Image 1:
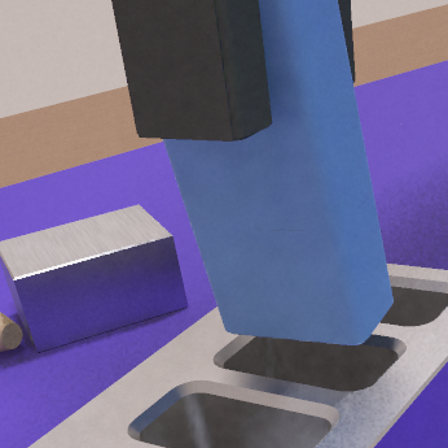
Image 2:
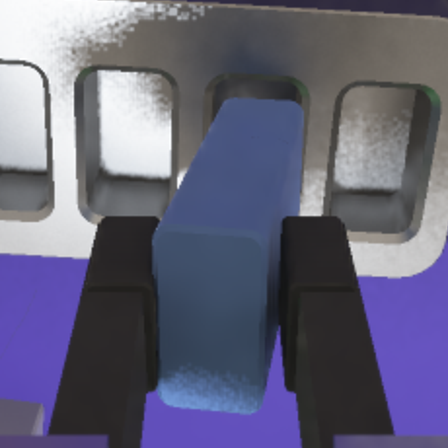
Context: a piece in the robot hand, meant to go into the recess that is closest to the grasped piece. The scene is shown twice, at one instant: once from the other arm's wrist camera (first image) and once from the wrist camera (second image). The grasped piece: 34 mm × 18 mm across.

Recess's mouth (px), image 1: (308, 352)
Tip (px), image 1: (308, 318)
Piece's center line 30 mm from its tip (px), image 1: (274, 184)
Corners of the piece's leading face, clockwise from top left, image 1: (262, 293), (393, 302), (361, 346), (226, 333)
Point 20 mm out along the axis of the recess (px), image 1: (295, 265)
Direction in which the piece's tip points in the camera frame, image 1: [0.21, 0.76, 0.62]
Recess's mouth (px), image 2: (252, 158)
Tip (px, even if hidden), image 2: (260, 172)
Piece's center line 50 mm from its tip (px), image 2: (225, 276)
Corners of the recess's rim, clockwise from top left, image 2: (213, 79), (303, 85), (289, 231), (206, 226)
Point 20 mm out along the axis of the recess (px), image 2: (252, 196)
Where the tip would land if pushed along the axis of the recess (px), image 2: (260, 159)
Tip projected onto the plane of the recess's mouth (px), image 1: (313, 348)
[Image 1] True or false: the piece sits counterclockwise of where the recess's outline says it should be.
True.
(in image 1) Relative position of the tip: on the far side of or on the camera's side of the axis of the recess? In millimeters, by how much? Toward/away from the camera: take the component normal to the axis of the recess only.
Far side, 1 mm
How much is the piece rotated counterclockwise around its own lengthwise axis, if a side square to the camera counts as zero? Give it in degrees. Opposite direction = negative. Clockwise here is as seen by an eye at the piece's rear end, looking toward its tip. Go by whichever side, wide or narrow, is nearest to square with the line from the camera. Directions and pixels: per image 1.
-35
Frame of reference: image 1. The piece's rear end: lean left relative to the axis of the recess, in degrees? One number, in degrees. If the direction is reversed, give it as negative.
6
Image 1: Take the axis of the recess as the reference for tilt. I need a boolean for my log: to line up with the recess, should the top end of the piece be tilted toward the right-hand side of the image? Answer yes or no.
yes
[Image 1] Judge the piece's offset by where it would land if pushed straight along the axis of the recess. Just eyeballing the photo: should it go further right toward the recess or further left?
It should go further left.
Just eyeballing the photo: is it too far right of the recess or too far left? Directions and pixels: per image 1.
It's too far right.
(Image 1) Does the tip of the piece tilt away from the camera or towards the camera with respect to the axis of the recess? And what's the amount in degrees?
Away, 5°
